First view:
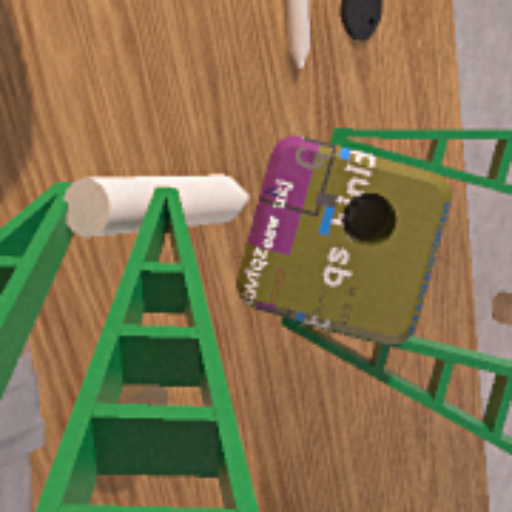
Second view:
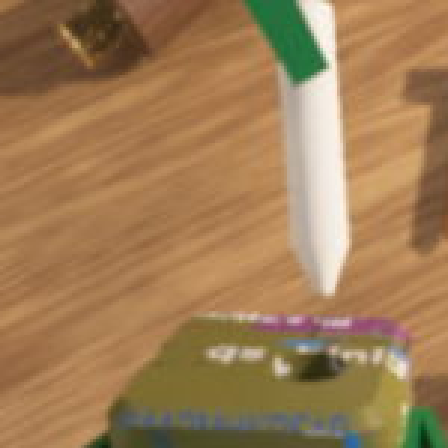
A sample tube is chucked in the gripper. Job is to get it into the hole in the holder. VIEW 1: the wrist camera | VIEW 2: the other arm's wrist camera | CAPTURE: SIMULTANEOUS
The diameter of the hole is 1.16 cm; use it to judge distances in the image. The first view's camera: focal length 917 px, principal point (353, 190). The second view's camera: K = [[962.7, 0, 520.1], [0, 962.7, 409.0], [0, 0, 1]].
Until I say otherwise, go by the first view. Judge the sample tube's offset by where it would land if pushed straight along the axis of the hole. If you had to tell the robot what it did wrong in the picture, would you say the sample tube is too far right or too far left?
I'd say it's too far left.

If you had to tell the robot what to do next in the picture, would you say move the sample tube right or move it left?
I'd say move it right.

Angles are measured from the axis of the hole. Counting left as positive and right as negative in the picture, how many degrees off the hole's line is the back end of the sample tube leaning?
27°

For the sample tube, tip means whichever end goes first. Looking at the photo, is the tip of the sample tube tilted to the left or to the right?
To the right.

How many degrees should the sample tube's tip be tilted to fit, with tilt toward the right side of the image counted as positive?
-27°

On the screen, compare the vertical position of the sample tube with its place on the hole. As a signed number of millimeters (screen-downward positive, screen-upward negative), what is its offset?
-4.9 mm

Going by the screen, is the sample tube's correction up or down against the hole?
The correction is down on the screen.
